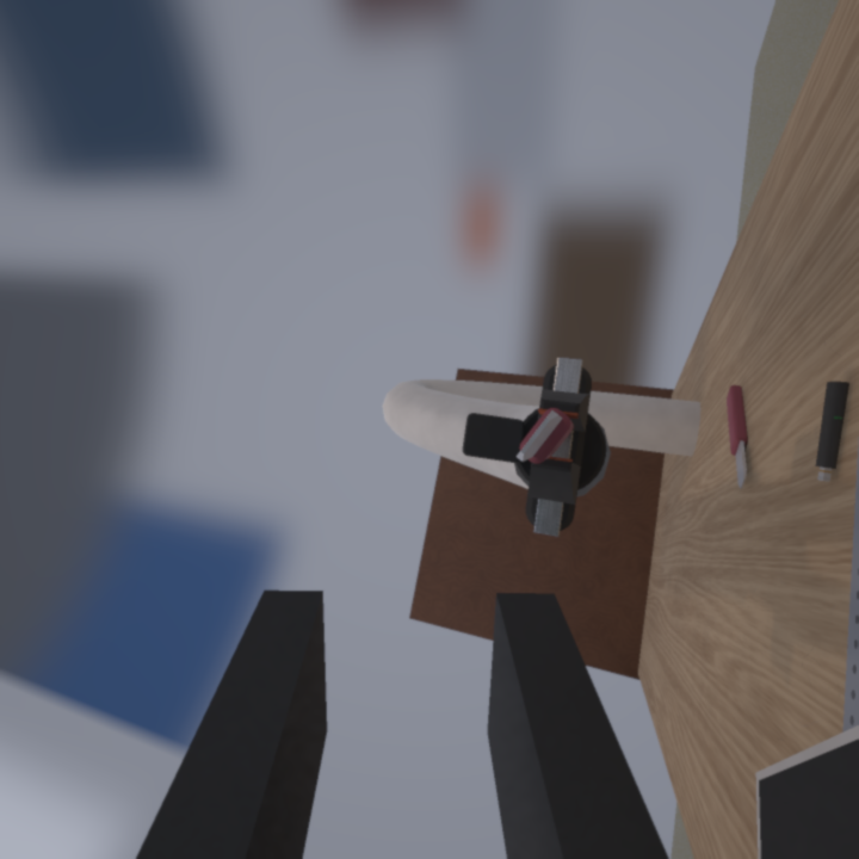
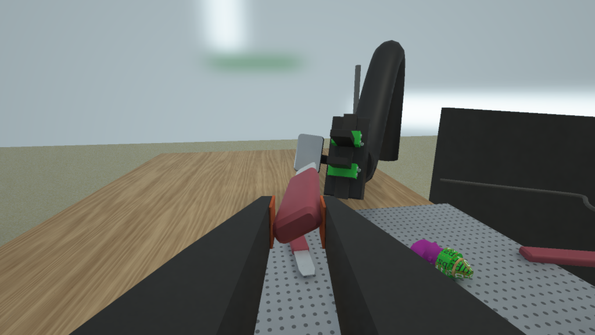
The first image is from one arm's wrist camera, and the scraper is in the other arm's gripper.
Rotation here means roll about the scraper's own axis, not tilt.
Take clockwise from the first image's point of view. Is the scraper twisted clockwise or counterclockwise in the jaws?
clockwise
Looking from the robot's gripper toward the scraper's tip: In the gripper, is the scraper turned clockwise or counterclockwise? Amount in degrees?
30 degrees counterclockwise
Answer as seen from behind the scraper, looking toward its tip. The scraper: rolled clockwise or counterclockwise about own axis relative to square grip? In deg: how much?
30 degrees counterclockwise
